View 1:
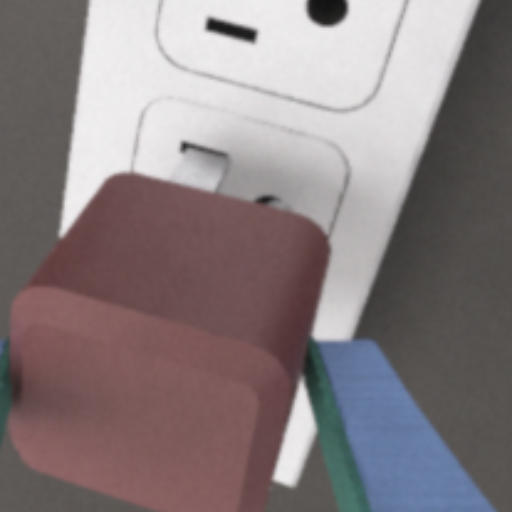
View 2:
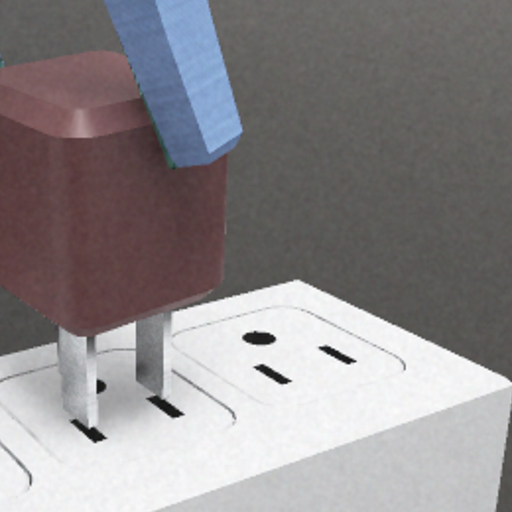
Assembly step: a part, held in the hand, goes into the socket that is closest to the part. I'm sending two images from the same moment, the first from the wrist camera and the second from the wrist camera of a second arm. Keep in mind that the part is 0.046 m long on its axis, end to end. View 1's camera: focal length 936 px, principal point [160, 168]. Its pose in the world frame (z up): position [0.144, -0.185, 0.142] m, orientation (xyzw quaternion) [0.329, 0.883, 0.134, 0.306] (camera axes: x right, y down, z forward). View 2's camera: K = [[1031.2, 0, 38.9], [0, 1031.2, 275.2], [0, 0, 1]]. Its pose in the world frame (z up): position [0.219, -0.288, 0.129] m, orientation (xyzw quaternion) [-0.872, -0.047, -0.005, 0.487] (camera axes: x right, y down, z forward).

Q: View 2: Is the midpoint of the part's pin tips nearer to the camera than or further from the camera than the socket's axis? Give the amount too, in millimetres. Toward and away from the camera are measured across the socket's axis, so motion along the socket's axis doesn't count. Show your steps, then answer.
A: View 2: tip at [96, 389], socket at [108, 402]
View 1: tip at [239, 203], socket at [229, 199]
Let g be the gap along the axis, d the offset away from view 2's camera, and s the offset to the right in view 2
s ≈ -1.7 mm
In view 2 it looks 2.0 mm out along the axis: 0.88 g + 0.48 d = 2.0
In view 1 it looks 1.4 mm across the axis (right is positive): 0.91 d - 0.41 s = 1.4
Solving: g = 1.9 mm, d = 0.8 mm
Answer: 0.8 mm further
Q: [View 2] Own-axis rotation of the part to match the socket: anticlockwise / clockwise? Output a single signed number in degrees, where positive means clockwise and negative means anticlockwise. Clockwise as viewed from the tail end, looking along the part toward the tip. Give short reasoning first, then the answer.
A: Across its tip, its midline runs from [55, 404] to [136, 374]
Matched to the socket, that would run from [53, 402] to [138, 376]
So it's rolled about 4° anticlockwise
Answer: 4
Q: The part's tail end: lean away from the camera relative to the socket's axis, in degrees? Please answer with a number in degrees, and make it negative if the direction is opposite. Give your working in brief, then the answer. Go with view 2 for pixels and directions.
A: If it were straight, the part would be seen about 62° from end-on
It's seen about 59° from end-on
Its tail end leans 62 - 59 = 3° nearer to the camera, so its tip points further from the camera
Answer: -3
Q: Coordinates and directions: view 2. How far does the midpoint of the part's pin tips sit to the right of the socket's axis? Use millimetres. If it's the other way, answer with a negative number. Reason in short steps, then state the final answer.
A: Tip at [96, 389], socket at [108, 402]
Gap along the axis ≈ 1.8 mm
Pushed straight in, it lands at [96, 400]
Its miss has a component of 11.9 px to the left
Scale that way ≈ 6.91 px/mm
Offset = 11.9 / 6.91 = 1.7 mm
Answer: -1.7
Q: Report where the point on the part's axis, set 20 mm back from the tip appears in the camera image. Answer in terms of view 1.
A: [200, 284]
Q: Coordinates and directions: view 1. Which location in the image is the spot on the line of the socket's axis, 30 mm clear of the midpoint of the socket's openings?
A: [176, 335]
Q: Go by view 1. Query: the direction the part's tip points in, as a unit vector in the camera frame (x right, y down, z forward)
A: [0.31, -0.47, 0.83]
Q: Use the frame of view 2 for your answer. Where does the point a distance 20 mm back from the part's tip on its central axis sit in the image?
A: [94, 263]
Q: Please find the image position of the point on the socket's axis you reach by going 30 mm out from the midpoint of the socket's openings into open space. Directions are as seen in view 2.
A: [105, 204]
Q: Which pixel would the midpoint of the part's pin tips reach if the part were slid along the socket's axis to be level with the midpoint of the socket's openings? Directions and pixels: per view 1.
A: [241, 196]
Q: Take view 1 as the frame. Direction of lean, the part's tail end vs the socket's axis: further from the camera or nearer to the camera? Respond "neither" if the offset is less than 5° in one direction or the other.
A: neither
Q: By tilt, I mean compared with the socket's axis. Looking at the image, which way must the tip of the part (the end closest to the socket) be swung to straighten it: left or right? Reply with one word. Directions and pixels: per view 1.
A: left
